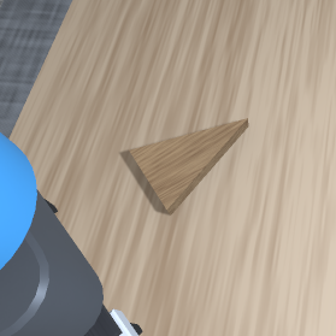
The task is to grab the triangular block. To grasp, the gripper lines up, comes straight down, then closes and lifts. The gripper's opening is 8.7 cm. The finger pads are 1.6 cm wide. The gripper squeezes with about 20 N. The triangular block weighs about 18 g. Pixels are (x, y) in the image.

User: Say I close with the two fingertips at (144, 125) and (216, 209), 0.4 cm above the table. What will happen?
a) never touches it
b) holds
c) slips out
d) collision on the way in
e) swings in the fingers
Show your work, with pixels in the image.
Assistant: Way in: clear.
The fingers overlap it by 0.9 cm from their tips.
Width at the pads: 4.3 cm
Once gripped, the pads press on it about 20° from head-on.
Weight: about 18 g
Center of mass: (184, 161), 0.5 cm horizontally from the middle of where it's gripped
The pads can hold that.
Answer: b
